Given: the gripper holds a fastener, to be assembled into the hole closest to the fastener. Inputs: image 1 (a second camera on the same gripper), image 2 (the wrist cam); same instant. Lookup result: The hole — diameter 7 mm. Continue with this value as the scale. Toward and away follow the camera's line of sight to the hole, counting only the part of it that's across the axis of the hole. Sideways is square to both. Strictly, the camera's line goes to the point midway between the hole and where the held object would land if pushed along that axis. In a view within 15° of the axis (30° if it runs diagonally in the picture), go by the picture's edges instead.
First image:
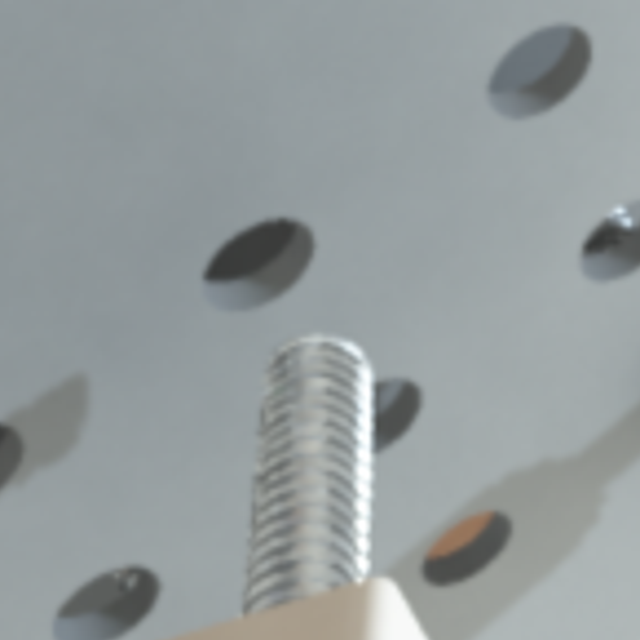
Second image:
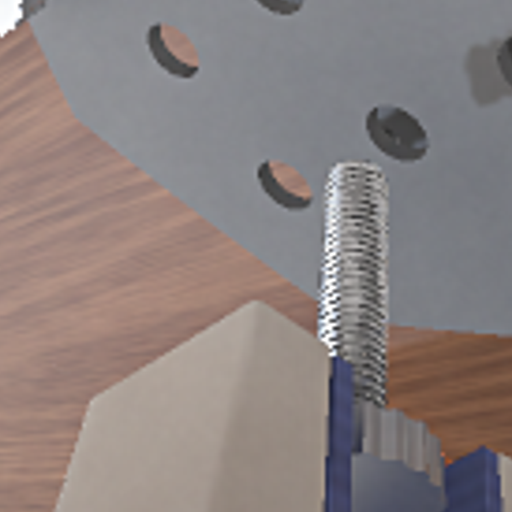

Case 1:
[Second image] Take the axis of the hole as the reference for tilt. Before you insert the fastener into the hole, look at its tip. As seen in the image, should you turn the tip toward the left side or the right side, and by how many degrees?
The right side, 24 degrees
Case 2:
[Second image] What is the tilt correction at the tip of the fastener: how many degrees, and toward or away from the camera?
15° toward the camera
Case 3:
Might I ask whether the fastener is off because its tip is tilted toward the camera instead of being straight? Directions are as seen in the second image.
No
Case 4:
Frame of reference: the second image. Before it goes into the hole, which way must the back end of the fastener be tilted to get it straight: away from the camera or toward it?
The back end must be tilted 15° away from the camera.
